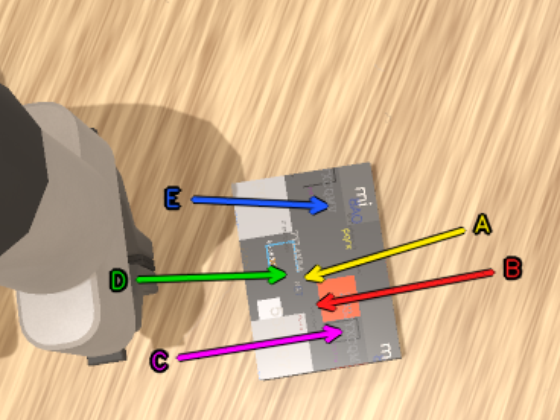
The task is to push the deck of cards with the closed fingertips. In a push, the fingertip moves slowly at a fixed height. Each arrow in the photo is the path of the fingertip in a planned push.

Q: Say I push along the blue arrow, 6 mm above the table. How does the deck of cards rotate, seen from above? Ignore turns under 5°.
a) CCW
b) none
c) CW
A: c
